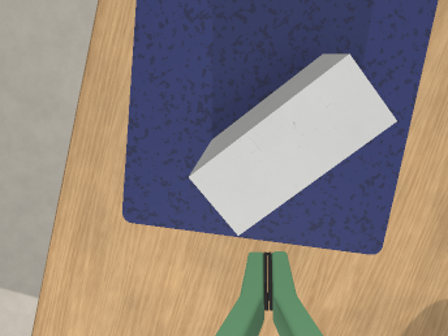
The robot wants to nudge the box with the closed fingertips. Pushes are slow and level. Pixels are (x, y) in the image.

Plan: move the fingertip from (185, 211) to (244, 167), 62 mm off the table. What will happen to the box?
It slides along with almost no turn.
